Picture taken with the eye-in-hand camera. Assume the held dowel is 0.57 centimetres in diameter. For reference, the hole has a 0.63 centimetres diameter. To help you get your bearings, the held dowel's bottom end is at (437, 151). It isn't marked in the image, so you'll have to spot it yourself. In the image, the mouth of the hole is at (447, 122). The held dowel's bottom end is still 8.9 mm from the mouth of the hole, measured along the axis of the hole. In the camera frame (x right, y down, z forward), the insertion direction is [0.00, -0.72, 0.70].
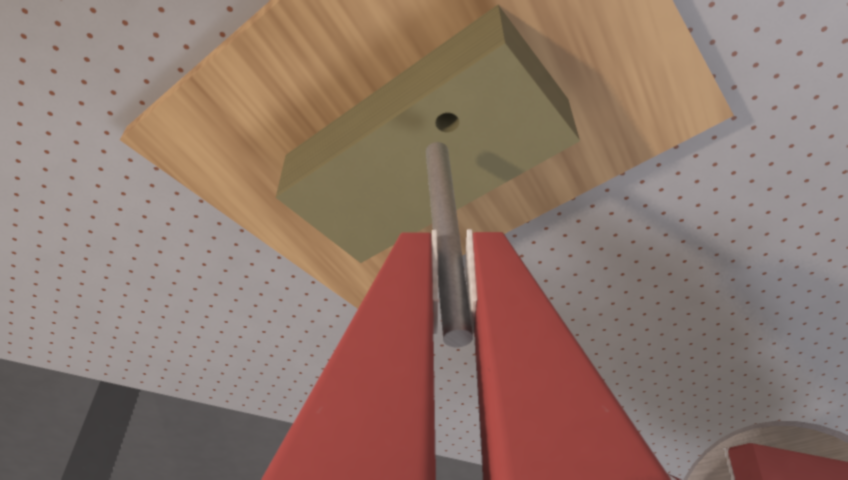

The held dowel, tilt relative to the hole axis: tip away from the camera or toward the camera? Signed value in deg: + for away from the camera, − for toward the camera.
0
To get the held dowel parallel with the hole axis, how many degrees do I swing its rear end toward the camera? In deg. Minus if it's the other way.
0
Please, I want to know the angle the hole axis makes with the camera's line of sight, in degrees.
36 deg
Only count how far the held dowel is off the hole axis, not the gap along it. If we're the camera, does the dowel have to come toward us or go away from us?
toward us
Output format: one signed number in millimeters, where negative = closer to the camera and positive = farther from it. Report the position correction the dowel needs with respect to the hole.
-2.1
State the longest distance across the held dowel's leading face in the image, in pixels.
23 px
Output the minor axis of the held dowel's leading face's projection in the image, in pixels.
18 px
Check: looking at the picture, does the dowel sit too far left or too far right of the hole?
Too far left
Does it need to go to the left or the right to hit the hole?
right
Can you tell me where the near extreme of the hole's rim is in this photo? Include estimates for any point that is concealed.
(447, 112)
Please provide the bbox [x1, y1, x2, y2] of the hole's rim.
[435, 112, 459, 132]
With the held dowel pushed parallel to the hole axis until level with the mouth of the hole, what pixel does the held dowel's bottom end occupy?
(436, 129)
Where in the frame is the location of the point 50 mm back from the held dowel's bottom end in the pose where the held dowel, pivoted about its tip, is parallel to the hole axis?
(441, 310)
